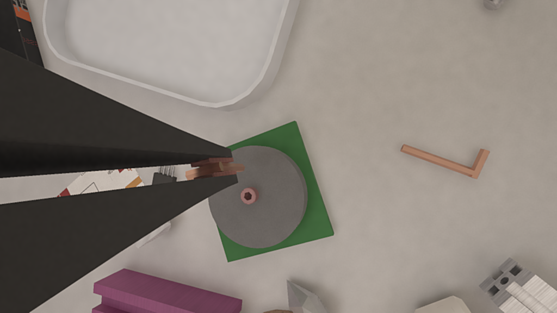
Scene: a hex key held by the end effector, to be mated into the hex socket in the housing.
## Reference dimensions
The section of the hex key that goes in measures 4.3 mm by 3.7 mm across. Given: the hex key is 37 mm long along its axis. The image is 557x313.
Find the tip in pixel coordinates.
(241, 167)

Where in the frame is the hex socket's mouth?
(247, 196)

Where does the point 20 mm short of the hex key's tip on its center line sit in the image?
(228, 167)

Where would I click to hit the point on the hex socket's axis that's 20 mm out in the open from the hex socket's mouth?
(231, 202)

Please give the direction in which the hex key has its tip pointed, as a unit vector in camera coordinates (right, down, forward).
[0.15, 0.04, 0.99]

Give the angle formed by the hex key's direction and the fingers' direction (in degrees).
6

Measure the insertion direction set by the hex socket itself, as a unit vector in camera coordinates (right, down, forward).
[0.28, -0.01, 0.96]

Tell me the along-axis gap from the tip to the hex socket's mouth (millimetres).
4.9

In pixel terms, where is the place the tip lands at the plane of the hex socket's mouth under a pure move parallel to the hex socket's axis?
(245, 167)

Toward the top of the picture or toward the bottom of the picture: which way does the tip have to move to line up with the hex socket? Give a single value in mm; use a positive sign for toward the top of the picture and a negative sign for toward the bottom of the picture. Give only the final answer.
-15.3

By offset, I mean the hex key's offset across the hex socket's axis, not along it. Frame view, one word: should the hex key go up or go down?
down

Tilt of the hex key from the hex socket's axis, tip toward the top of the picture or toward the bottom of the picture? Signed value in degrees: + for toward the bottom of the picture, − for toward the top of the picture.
1

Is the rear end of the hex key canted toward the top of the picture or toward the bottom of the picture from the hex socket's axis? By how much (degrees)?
1 deg up

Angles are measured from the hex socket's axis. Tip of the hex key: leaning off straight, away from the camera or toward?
Away

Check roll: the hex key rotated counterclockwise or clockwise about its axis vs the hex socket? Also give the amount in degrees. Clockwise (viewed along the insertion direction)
Can't tell exactly from this view: probably between 26 deg clockwise and 6 deg counterclockwise. A closer look or another angle would help.
